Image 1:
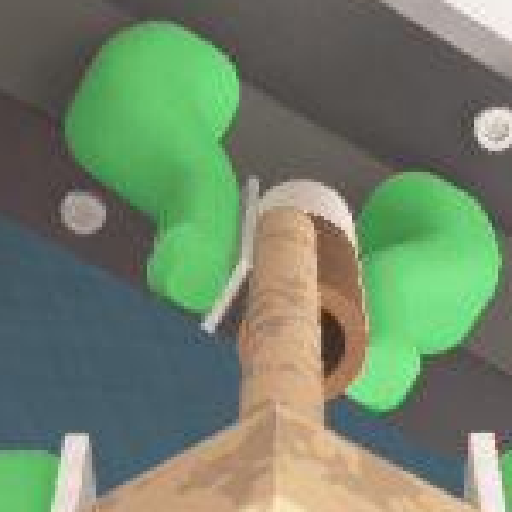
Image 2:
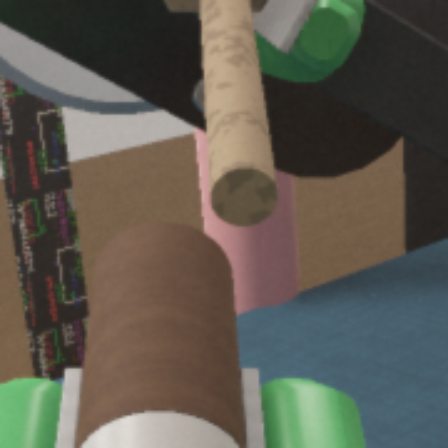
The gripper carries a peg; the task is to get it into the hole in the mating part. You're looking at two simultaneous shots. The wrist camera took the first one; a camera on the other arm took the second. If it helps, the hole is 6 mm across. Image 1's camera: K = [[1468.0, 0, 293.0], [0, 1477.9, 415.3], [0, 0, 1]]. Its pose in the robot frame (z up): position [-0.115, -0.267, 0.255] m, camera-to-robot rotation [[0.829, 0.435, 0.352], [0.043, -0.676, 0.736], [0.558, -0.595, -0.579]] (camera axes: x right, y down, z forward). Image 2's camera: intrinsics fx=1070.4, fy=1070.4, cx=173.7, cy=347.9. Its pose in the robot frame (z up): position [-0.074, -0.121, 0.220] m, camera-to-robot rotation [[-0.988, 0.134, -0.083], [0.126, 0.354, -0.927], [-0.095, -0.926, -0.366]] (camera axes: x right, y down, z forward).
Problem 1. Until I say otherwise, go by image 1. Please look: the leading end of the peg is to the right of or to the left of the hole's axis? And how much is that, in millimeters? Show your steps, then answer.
Tip at [284, 235], hole at [302, 344]
Gap along the axis ≈ 0.1 mm
Pushed straight in, it lands at [284, 235]
Its miss has a component of 17.8 px left
Scale that way ≈ 14.36 px/mm
Offset = 17.8 / 14.36 = 1.2 mm
Answer: left, 1.2 mm
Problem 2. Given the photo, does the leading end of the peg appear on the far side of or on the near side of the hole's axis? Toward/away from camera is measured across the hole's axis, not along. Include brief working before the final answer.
Image 1: tip at [284, 235], hole at [302, 344]
Image 2: tip at [244, 197], hole at [163, 281]
Let g be the gap along the axis, d the offset away from image 1's camera, and s the offset to the right in image 1
s ≈ -1.2 mm
In image 1 it looks -7.4 mm out along the axis: 0.35 g + 0.93 d + 0.02 s = -7.4
In image 2 it looks 5.3 mm out along the axis: 0.58 g - 0.71 d + 0.4 s = 5.3
Solving: g = 0.2 mm, d = -8.0 mm
Answer: near side
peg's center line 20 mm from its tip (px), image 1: [282, 339]
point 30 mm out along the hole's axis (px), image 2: [165, 83]
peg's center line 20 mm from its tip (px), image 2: [230, 63]
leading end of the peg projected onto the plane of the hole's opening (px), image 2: [244, 199]
